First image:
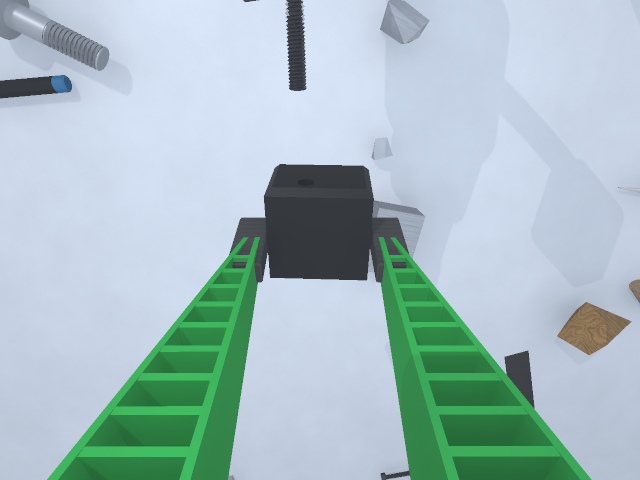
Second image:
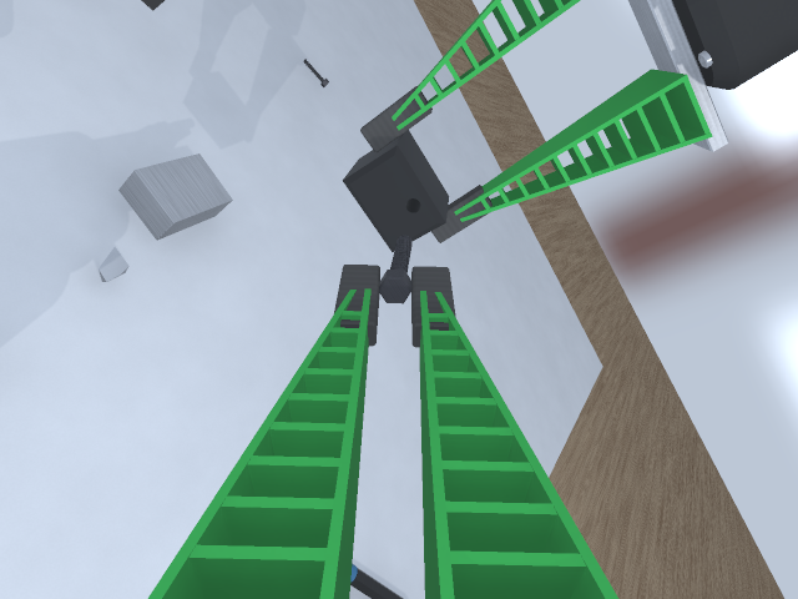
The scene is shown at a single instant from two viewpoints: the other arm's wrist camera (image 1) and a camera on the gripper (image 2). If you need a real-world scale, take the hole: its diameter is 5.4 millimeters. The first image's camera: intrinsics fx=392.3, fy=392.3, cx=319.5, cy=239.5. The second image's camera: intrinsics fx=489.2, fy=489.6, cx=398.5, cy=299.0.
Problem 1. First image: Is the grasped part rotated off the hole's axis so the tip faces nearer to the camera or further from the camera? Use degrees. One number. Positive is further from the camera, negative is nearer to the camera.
2

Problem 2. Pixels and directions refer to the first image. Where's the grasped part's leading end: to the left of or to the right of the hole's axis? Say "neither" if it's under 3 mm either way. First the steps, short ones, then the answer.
Tip at (297, 89), hole at (305, 182)
Gap along the axis ≈ 27.0 mm
Pushed straight in, it lands at (300, 180)
Its miss has a component of 5.8 px to the left
Scale that way ≈ 3.23 px/mm
Offset = 5.8 / 3.23 = 1.8 mm
Answer: neither
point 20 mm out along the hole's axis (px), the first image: (304, 116)
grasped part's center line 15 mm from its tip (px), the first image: (295, 27)
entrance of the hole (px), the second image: (413, 205)
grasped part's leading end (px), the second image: (404, 242)
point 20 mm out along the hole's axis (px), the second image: (407, 226)
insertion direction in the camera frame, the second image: [0.13, -0.50, 0.86]
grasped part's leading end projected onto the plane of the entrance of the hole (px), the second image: (413, 211)

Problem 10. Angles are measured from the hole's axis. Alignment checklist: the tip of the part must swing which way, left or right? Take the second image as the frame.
right

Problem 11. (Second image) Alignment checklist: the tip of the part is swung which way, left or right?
left
